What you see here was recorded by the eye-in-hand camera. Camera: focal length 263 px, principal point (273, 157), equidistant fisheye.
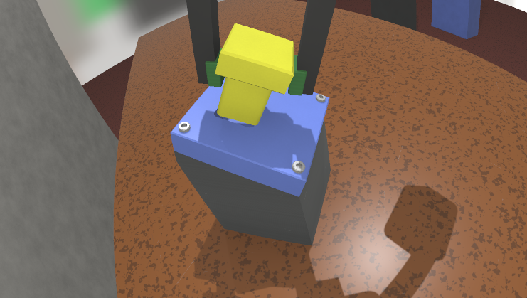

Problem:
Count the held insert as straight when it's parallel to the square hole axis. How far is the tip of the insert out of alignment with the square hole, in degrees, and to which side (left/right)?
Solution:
10 degrees, left
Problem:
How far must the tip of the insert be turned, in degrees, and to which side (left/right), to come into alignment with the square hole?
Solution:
10 degrees, right
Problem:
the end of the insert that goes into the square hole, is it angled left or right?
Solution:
left
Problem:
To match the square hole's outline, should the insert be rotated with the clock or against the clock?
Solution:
with
